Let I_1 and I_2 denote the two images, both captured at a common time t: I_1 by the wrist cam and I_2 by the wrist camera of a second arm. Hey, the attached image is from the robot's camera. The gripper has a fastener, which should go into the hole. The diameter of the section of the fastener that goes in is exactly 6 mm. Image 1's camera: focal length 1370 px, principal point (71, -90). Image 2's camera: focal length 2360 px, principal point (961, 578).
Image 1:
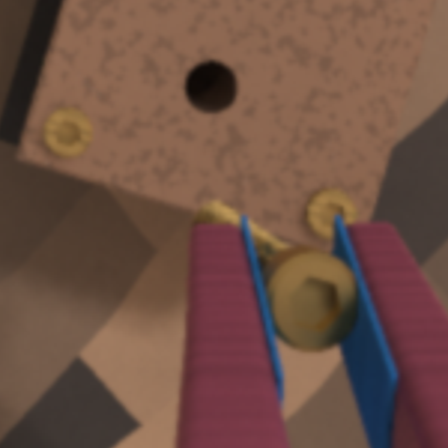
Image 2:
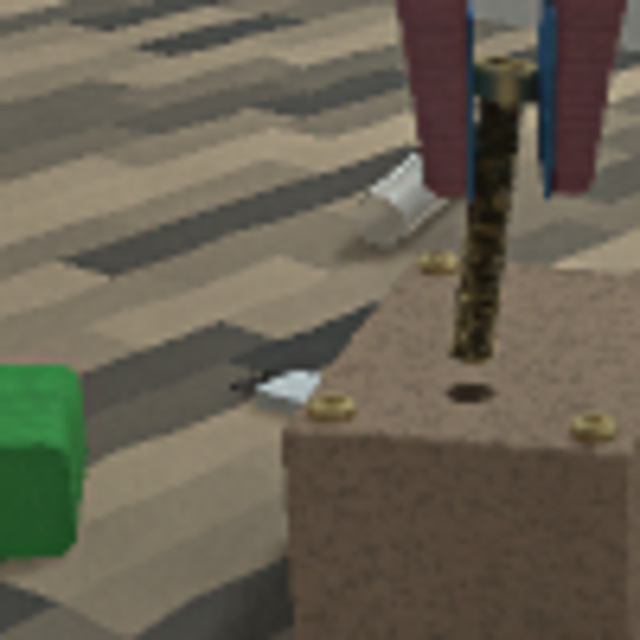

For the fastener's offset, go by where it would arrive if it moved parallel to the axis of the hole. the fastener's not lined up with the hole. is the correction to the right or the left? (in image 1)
to the right
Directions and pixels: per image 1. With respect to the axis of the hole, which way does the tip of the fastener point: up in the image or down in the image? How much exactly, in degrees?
0.9° down
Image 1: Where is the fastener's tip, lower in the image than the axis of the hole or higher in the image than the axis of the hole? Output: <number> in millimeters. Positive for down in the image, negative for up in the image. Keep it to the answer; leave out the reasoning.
+16
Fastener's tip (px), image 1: (215, 225)
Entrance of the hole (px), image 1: (211, 87)
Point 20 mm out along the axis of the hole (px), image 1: (228, 104)
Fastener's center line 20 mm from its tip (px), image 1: (259, 260)
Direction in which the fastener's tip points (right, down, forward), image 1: [-0.13, 0.04, 0.99]
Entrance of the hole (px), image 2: (470, 393)
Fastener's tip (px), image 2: (471, 357)
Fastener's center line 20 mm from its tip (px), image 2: (488, 211)
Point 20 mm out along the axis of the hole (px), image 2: (465, 256)
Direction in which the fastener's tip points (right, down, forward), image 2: [-0.19, 0.90, 0.40]
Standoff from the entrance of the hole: 12 mm
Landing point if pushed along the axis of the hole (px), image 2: (473, 438)
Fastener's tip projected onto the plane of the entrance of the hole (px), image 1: (206, 207)
